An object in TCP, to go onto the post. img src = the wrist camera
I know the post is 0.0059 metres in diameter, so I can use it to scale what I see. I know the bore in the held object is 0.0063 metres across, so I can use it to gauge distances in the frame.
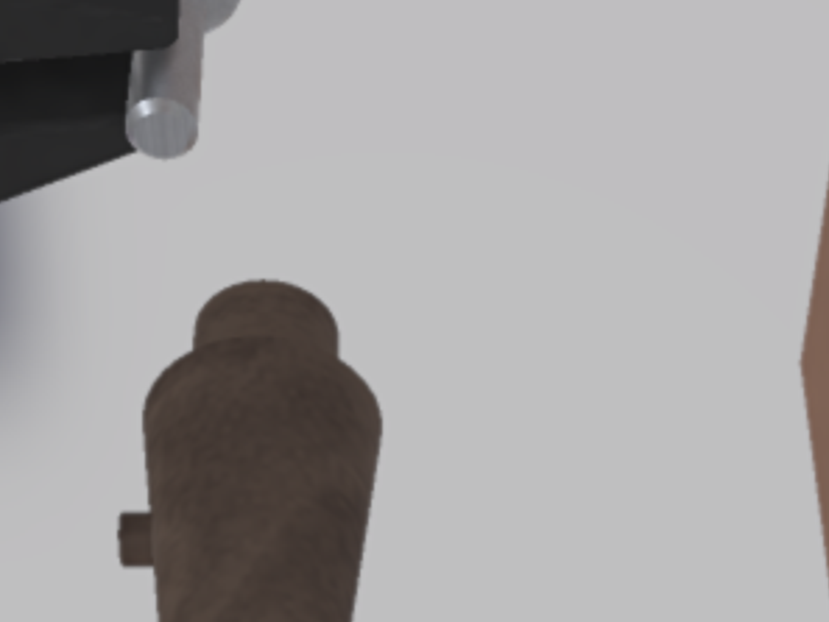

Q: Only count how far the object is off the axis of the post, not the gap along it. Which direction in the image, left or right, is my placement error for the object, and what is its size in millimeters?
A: Right, 8.9 mm

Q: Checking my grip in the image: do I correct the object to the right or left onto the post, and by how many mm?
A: Left, 8.9 mm
